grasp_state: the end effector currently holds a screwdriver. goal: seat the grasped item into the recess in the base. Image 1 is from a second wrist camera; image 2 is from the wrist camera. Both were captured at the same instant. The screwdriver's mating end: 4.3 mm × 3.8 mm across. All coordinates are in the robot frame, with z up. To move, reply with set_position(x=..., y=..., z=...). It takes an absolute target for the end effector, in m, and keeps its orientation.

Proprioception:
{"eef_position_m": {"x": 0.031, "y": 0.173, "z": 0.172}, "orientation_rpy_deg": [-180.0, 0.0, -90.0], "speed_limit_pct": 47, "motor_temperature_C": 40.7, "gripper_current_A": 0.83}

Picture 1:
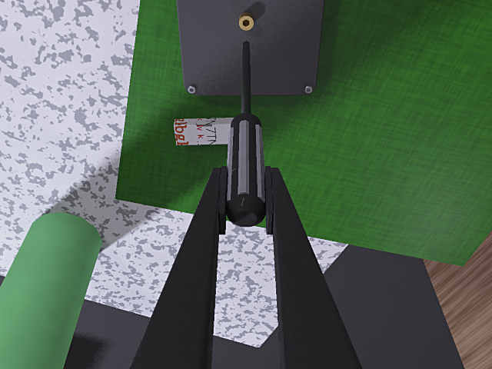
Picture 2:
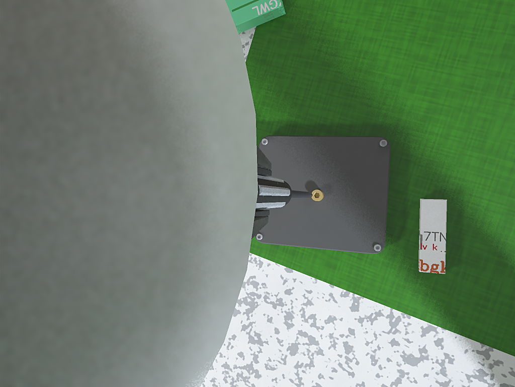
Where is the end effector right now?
{"x": 0.031, "y": 0.173, "z": 0.172}
